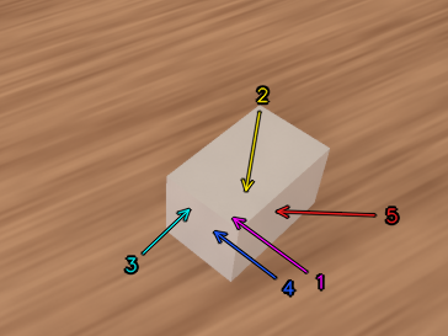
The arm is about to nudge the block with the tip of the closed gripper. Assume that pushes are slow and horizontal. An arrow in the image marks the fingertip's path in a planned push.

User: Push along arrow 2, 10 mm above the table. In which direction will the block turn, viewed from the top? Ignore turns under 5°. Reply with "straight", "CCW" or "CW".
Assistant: straight
